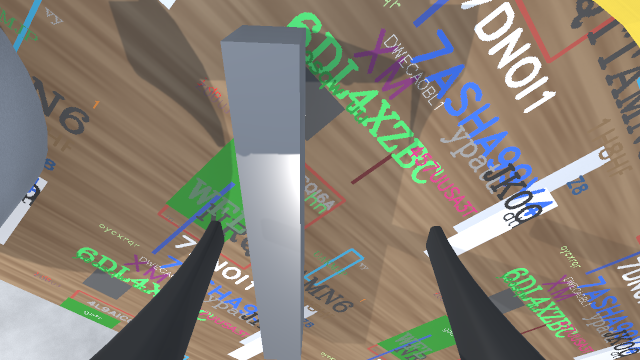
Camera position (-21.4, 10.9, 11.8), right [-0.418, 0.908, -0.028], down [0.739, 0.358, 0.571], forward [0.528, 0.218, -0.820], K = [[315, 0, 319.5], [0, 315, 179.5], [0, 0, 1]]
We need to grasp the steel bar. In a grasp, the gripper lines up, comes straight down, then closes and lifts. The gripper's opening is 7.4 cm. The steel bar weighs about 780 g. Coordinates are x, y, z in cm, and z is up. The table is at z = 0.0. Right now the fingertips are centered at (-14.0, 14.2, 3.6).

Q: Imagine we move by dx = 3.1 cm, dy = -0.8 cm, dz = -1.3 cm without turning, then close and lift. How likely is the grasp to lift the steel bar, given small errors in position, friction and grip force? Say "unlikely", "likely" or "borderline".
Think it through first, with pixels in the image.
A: Open fingertips: (195, 251) and (363, 255)
Their height above the table: 2.3 cm
Way in: clear.
The fingers overlap it by 0.4 cm from their tips.
Width at the pads: 2.1 cm
Once gripped, the pads press on it head-on.
Weight: about 780 g
Center of mass: (279, 237), 0.1 cm horizontally from the middle of where it's gripped
The pads can hold that.
Answer: likely

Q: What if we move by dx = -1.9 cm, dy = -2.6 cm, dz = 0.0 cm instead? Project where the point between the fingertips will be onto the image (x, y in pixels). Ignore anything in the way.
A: (274, 166)

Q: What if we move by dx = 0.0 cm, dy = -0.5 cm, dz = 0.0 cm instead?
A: (311, 228)

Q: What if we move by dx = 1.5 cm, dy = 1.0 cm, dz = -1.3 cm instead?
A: (331, 243)

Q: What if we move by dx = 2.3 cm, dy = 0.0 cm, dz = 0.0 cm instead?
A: (300, 270)
